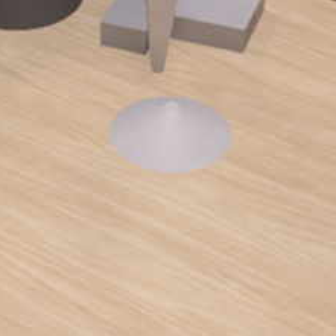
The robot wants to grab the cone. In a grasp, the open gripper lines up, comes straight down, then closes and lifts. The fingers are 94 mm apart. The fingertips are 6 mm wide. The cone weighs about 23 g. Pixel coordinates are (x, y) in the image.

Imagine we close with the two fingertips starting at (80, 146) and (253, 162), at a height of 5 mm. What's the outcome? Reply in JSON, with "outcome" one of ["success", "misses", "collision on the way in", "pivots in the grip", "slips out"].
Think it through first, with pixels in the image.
Way in: clear.
The fingers overlap it by 3 mm from their tips.
They meet a corner or a slope.
That's too steep for friction to hold.
Answer: {"outcome": "slips out"}
